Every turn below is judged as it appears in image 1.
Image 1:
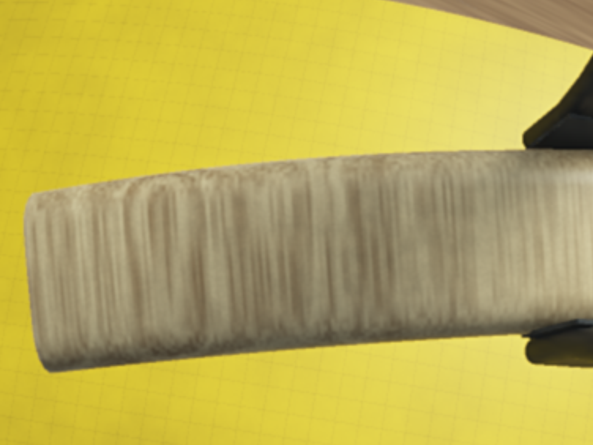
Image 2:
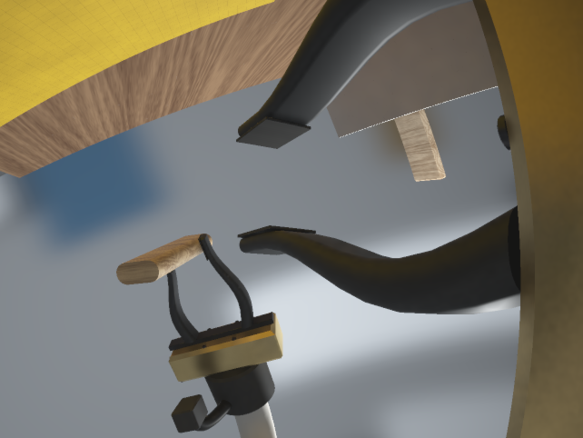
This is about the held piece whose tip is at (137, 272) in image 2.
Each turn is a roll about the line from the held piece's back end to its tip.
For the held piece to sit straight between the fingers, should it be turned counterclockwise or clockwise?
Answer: clockwise
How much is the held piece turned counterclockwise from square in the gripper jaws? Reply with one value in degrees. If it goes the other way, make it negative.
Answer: +11
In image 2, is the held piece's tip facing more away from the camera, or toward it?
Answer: toward
